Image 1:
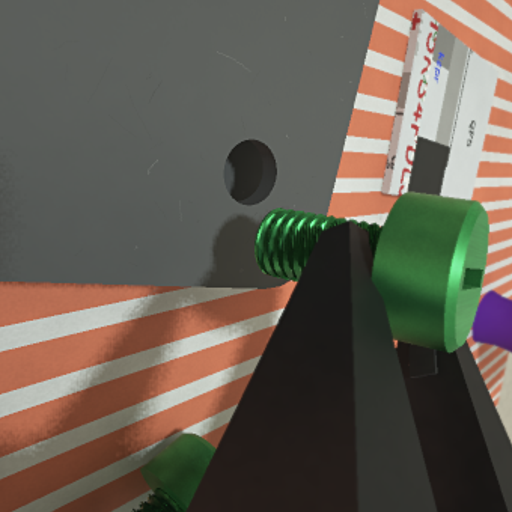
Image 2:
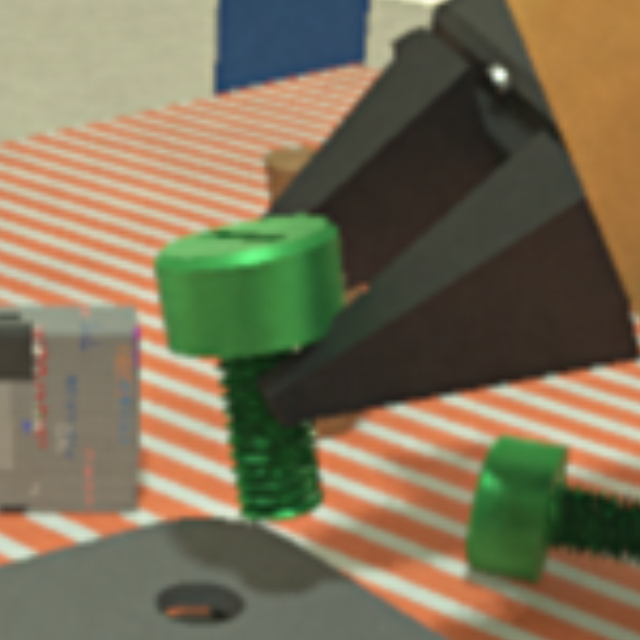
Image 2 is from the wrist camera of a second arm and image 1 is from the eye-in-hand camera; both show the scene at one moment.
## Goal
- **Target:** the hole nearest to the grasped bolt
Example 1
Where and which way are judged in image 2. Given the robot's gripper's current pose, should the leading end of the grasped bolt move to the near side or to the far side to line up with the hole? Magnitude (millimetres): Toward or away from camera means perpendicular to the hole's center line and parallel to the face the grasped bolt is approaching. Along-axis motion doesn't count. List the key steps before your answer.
Image 2: leading end at (281, 507), hole at (200, 603)
Image 1: leading end at (274, 241), hole at (251, 173)
Let g be the gap along the axis, d the offset away from image 2's camera, and s the offset to the right in image 2
s ≈ 13.5 mm
In image 2 it looks 17.2 mm out along the axis: 0.88 g + 0.48 d - 0.01 s = 17.2
In image 1 it looks 13.9 mm across the axis (down is positive): 0.65 d + 0.76 s = 13.9
Solving: g = 16.6 mm, d = 5.6 mm
So: 5.6 mm to the near side
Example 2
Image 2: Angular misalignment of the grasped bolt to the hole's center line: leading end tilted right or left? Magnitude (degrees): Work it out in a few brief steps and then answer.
Leading end at (281, 507)
30 mm back along its center line: (257, 336)
If it were straight, that would be at (293, 340)
The difference has a component of 36.5 px left
At about 6.03 px/mm, that's 36.5 / 6.03 = 6.1 mm
Its rear end leans asin(6.1 / 30) = 12° that way, so its leading end points right
So: 12 degrees right
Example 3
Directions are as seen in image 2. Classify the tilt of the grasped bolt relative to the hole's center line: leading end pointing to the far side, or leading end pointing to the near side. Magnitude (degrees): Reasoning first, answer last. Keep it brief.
If it were straight, the grasped bolt would be seen about 65° from end-on
It's seen about 71° from end-on
Its rear end leans 71 - 65 = 6° to the far side, so its leading end points to the near side
So: 6 degrees to the near side
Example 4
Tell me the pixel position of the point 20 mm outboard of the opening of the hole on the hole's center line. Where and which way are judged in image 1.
(310, 186)
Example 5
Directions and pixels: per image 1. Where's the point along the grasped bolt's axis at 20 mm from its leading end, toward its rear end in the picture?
(354, 256)
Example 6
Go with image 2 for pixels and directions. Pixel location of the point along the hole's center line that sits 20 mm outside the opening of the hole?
(204, 500)
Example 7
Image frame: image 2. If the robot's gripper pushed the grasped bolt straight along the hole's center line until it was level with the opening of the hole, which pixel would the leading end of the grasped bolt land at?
(275, 592)
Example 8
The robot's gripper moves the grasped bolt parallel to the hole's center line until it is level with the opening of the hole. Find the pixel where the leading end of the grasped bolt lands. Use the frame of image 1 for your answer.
(226, 226)
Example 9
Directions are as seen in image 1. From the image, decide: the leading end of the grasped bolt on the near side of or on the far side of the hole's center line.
near side
